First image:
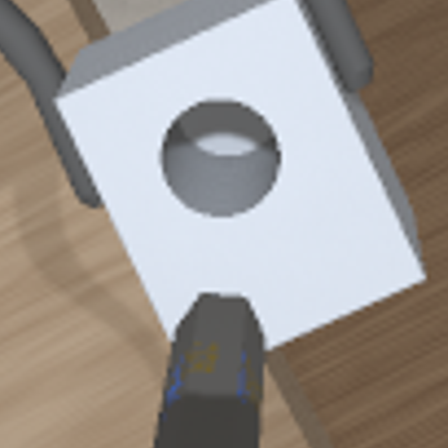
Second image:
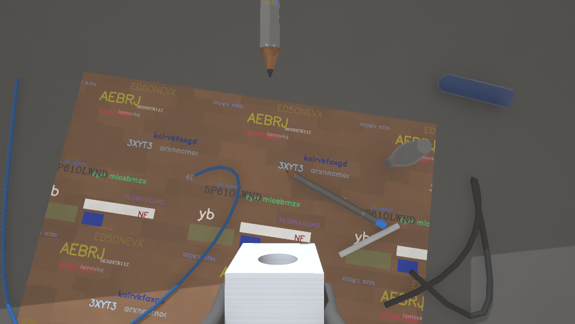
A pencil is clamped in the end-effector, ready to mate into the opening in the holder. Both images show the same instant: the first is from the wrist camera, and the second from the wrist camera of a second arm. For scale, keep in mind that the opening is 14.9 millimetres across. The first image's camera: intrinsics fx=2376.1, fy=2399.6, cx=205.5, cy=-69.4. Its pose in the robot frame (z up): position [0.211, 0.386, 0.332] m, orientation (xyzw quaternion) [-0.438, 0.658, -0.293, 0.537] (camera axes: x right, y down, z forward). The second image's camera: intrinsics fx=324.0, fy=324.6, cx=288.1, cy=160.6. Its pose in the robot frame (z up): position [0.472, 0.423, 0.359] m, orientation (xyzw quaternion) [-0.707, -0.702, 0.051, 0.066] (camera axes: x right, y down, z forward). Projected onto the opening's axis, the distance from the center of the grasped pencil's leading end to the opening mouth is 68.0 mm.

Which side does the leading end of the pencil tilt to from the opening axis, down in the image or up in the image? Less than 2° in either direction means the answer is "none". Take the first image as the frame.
none

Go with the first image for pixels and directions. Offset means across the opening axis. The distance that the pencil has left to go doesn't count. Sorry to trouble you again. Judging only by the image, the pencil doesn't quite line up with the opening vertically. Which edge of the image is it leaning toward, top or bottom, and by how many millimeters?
Top, 2.0 mm

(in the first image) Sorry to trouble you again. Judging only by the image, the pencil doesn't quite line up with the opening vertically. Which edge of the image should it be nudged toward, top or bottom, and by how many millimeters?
Bottom, 2.0 mm

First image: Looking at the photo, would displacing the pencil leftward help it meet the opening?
Yes

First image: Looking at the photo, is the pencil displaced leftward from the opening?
No
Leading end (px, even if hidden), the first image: (224, 301)
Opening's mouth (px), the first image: (220, 158)
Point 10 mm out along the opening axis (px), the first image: (217, 177)
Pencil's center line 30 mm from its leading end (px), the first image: (211, 405)
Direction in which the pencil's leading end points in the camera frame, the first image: [0.04, -0.13, 0.99]
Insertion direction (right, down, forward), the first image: [0.04, -0.13, 0.99]
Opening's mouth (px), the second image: (277, 258)
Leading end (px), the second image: (270, 76)
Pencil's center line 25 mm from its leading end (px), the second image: (270, 10)
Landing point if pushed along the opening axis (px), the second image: (269, 259)
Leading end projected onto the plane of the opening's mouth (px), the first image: (241, 142)
